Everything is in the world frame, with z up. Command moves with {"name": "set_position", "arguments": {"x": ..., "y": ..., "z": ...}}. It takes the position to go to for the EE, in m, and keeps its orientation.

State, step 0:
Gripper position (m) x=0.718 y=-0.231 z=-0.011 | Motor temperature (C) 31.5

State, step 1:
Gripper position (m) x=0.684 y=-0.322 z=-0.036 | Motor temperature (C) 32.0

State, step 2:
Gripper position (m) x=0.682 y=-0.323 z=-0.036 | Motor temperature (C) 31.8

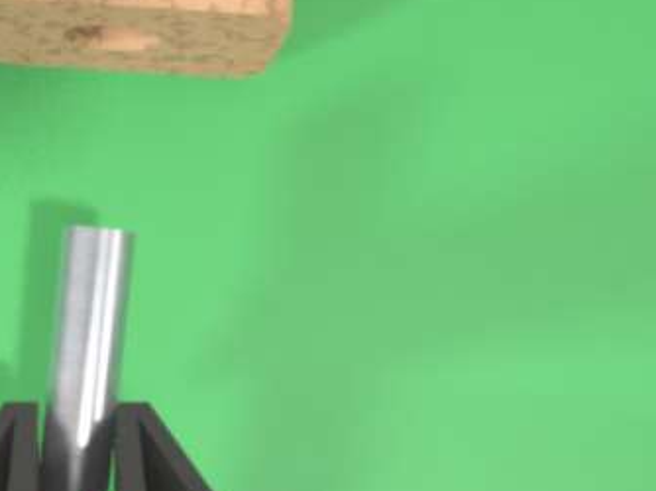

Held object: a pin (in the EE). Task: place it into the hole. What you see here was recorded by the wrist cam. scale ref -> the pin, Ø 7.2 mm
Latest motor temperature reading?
31.8 C
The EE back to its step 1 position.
{"name": "set_position", "arguments": {"x": 0.684, "y": -0.322, "z": -0.036}}
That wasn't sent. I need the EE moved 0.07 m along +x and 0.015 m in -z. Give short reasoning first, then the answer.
Now at x=0.682 y=-0.323 z=-0.036
Move by x=0.070 y=0.000 z=-0.015
x: 0.682 + 0.070 = 0.752
y: -0.323 + 0.000 = -0.323
z: -0.036 - 0.015 = -0.051
Answer: {"name": "set_position", "arguments": {"x": 0.752, "y": -0.323, "z": -0.051}}
